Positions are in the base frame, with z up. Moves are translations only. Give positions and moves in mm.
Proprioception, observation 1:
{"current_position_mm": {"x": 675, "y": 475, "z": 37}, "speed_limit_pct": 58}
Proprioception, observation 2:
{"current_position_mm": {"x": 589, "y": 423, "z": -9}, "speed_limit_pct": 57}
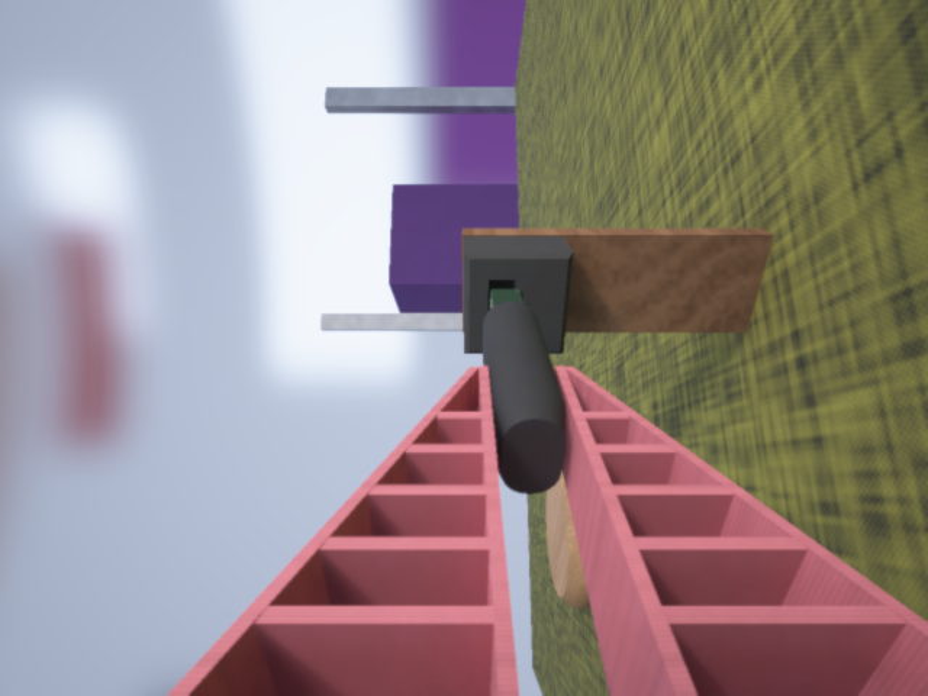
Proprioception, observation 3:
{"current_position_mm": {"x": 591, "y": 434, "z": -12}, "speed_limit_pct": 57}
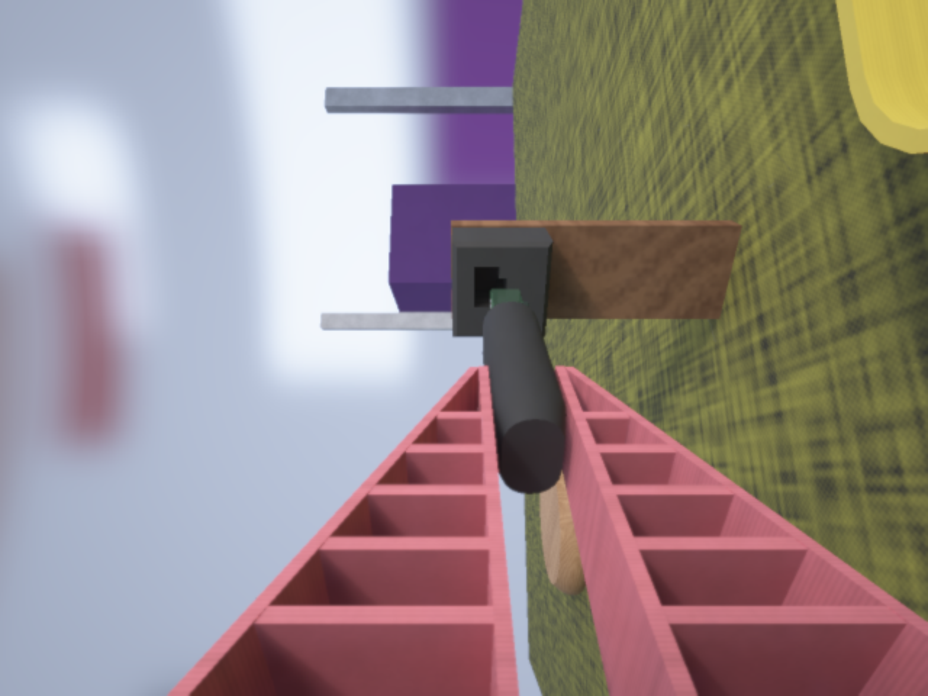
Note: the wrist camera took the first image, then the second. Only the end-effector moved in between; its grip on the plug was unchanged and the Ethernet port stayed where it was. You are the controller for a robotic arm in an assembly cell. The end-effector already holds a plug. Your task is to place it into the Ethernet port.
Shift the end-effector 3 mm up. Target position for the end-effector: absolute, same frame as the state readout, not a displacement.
{"x": 591, "y": 434, "z": -9}
